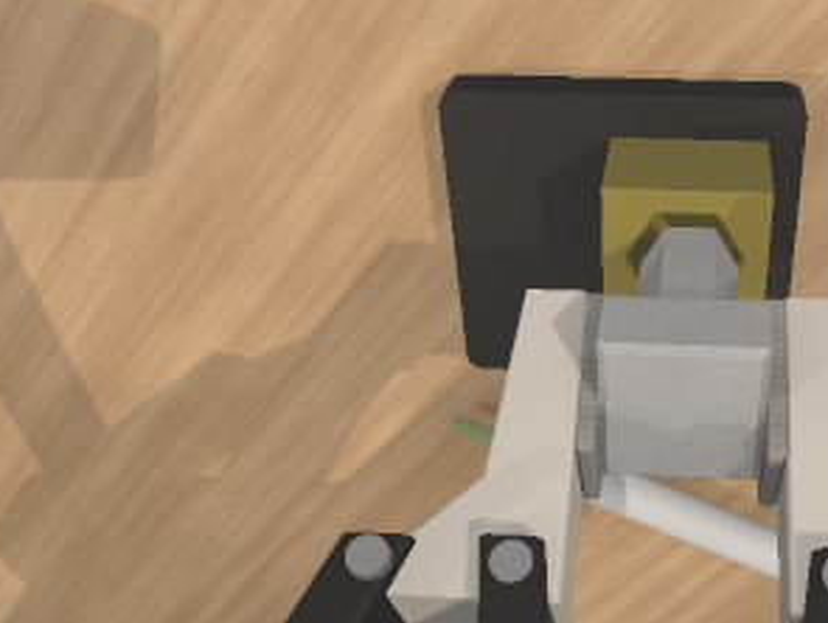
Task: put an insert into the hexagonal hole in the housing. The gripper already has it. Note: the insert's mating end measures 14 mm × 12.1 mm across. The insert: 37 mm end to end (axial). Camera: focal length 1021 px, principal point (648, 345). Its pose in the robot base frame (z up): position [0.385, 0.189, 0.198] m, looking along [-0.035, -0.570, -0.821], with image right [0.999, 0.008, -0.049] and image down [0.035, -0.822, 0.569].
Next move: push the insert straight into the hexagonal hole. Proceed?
Yes. It's lined up and straight, so push it straight in.
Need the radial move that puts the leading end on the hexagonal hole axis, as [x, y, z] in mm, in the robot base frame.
[-0.6, 0.2, 0.0]
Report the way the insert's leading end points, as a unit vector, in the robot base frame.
[0.01, -0.01, -1.00]
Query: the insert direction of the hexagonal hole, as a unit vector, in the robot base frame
[0.00, 0.00, -1.00]
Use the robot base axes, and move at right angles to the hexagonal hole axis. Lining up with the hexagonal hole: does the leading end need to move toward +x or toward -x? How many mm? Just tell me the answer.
0.6 mm -x
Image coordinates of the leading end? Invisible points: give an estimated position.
(689, 261)
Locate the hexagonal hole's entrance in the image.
(684, 259)
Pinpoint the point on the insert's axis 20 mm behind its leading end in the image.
(685, 338)
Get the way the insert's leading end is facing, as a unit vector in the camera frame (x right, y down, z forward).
[0.06, -0.56, 0.82]
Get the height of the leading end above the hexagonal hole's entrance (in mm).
0.2
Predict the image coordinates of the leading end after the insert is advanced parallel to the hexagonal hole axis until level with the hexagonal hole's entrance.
(689, 261)
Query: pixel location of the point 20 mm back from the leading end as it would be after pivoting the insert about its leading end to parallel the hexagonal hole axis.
(686, 339)
